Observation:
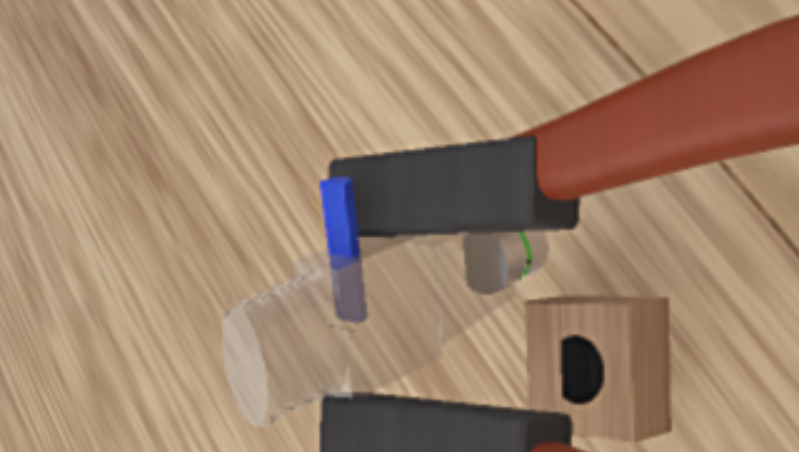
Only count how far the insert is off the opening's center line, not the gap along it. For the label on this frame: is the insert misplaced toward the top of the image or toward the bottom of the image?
Top
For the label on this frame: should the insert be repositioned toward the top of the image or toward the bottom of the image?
Bottom
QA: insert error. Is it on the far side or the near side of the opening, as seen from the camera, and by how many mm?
Far side, 5.8 mm
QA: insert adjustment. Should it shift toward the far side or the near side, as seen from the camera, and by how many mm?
Near side, 5.8 mm
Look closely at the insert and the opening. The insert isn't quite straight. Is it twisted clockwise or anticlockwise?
clockwise
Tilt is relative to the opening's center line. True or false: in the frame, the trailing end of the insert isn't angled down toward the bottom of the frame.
False
